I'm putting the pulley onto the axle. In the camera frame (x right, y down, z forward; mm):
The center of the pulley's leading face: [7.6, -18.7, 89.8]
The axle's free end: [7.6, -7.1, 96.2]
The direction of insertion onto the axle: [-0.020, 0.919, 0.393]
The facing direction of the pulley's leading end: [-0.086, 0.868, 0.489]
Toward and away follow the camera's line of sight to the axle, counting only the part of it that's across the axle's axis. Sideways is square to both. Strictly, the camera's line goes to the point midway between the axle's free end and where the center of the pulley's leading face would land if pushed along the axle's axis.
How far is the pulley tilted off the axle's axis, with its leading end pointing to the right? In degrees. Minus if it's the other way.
-4
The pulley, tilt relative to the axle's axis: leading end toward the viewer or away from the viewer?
away
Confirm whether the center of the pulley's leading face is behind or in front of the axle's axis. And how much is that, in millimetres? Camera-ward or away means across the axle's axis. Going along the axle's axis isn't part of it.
in front, 1.2 mm
